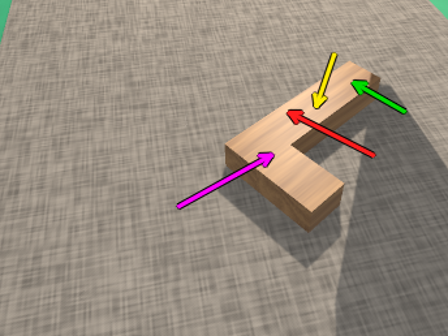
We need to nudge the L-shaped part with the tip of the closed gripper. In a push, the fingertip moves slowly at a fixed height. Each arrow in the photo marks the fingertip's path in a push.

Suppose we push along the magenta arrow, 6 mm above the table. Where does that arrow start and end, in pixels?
From (178, 206) to (271, 155)

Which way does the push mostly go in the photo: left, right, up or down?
right

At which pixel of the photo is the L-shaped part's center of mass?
(305, 134)

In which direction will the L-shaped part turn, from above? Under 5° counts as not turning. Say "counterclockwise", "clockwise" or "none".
none
